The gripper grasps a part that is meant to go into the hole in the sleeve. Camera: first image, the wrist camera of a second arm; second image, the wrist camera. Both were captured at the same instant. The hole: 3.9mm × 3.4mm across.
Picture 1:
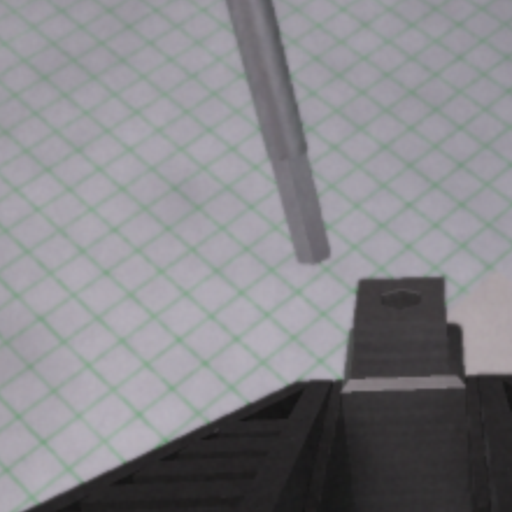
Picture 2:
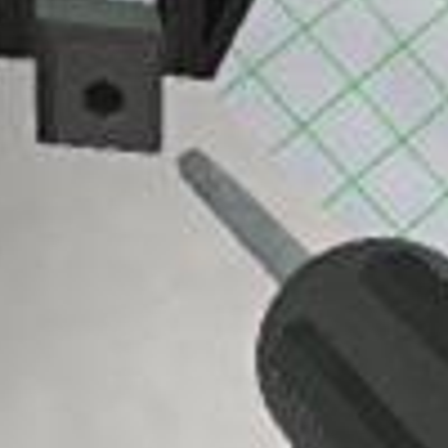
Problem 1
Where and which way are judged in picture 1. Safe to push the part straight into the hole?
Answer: No. Tilt the part's back end 6° right, pivoting on its leading end. Twist it 5° clockwise, as seen from its back end. Move the part 0.7 cm right and 0.5 cm closer to the camera. Then slide it straight in.
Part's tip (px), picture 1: (314, 257)
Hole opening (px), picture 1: (400, 298)
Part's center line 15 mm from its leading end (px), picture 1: (272, 92)
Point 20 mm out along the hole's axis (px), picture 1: (383, 65)
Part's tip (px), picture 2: (194, 165)
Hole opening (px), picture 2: (103, 101)
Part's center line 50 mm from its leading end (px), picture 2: (330, 305)
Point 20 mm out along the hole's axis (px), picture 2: (114, 151)
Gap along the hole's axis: 0.2 cm
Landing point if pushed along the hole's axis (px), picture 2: (192, 159)
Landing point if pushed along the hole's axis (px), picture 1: (317, 278)
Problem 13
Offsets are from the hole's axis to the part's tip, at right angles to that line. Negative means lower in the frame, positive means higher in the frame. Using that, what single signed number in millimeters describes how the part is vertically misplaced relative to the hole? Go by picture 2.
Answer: -6 mm
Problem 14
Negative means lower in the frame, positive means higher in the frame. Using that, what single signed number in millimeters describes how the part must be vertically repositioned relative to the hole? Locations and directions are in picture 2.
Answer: +6 mm
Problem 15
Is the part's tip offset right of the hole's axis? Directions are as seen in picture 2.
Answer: Yes
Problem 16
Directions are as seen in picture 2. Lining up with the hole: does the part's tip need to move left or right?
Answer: Left
